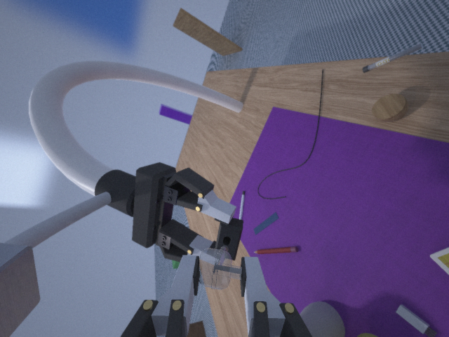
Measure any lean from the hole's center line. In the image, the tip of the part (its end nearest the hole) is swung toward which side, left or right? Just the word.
right
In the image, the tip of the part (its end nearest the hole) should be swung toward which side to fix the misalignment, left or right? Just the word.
left
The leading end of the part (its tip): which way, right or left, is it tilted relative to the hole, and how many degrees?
Right, 8°
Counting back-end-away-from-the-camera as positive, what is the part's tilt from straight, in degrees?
-22 degrees
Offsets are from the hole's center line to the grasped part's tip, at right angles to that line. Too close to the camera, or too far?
Too close.
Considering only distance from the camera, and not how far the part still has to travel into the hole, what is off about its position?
It is too close to the camera
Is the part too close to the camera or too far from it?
Too close
